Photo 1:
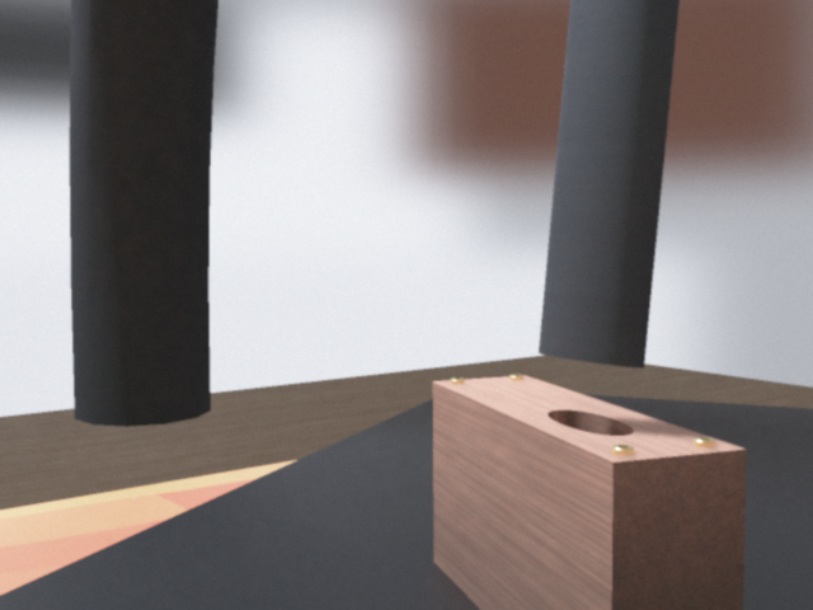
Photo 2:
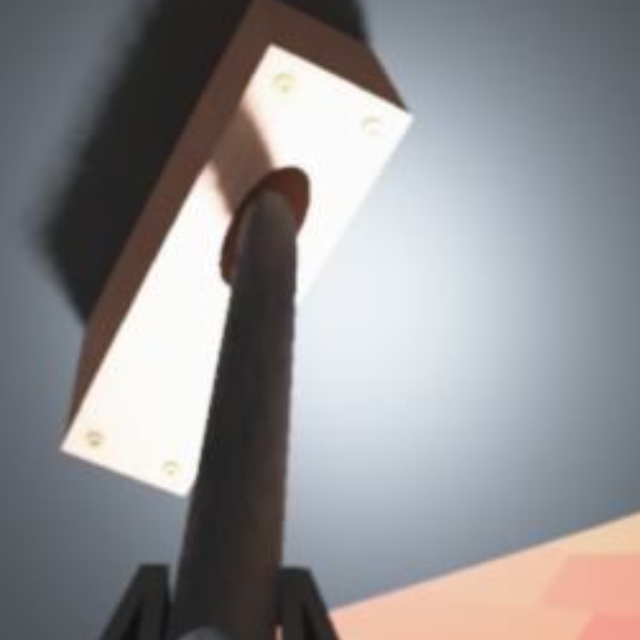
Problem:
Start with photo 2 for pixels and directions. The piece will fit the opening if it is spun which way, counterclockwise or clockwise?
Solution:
clockwise
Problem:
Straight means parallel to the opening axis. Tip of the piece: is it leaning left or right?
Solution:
Right.
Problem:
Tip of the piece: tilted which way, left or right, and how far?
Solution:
5° to the right
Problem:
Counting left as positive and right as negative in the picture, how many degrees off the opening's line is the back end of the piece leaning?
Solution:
5°
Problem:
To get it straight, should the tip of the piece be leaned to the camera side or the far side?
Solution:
Lean it 3° to the camera side.
